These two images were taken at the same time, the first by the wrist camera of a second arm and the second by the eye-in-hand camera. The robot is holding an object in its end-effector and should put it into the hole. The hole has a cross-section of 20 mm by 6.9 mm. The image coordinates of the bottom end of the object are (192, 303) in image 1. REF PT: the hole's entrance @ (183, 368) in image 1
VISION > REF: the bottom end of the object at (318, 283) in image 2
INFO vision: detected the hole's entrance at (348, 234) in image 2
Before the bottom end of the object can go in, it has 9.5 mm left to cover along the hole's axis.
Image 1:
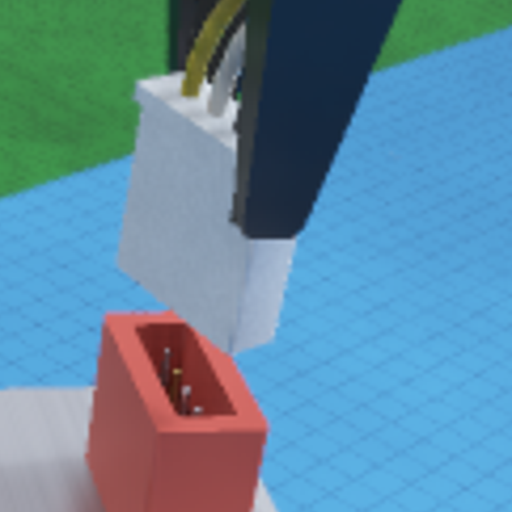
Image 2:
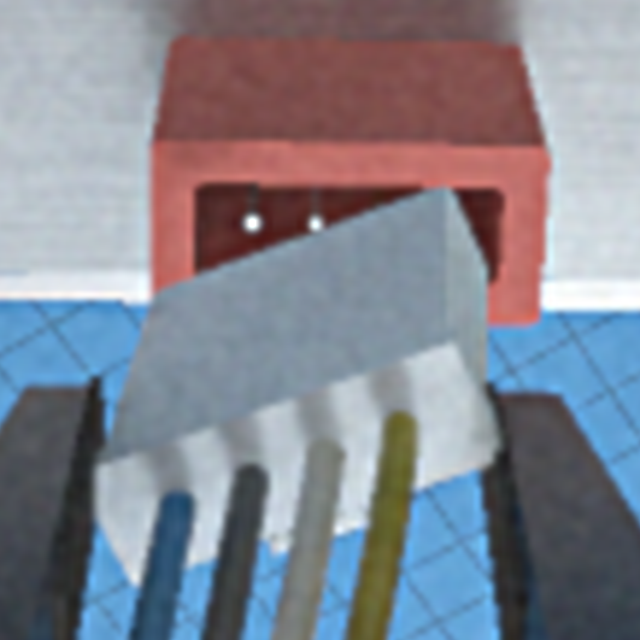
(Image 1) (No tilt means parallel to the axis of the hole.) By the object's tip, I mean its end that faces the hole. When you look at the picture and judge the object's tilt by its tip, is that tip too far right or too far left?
The tip is too far left.
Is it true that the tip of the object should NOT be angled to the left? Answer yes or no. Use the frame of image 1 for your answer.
yes
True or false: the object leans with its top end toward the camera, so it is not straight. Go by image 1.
True
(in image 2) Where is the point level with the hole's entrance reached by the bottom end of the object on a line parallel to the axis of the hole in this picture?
(318, 220)
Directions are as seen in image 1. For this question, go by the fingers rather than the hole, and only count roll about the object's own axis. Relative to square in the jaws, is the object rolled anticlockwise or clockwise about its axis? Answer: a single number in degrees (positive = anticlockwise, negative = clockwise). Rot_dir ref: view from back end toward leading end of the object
25
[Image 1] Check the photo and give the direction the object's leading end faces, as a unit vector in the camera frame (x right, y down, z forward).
[-0.15, 0.77, 0.62]
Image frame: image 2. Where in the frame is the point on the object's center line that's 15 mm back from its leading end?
(299, 401)
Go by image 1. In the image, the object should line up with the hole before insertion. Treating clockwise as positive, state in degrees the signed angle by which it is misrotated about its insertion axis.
-25°
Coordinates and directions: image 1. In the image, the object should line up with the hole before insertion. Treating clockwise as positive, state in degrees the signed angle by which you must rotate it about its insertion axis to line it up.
+25°
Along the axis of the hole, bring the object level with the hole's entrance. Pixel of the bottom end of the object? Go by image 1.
(180, 377)
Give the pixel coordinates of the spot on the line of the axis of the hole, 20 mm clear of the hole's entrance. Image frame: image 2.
(353, 378)
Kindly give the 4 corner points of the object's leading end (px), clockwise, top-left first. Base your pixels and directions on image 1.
(112, 265), (159, 252), (275, 342), (227, 358)
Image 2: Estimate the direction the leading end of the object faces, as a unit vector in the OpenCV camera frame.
[0.05, -0.40, 0.92]
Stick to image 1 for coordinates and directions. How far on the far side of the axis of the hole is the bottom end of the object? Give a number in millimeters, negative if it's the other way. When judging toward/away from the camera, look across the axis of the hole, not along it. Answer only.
-2.1
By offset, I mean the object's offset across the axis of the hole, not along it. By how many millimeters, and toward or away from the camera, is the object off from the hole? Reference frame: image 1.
2.1 mm toward the camera.
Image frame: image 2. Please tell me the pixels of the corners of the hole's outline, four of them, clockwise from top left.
(193, 182), (504, 187), (499, 285), (193, 280)
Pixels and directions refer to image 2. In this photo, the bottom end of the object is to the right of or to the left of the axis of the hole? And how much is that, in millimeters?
1.9 mm left
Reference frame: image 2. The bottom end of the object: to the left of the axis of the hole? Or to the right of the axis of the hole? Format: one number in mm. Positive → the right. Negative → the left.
-1.9
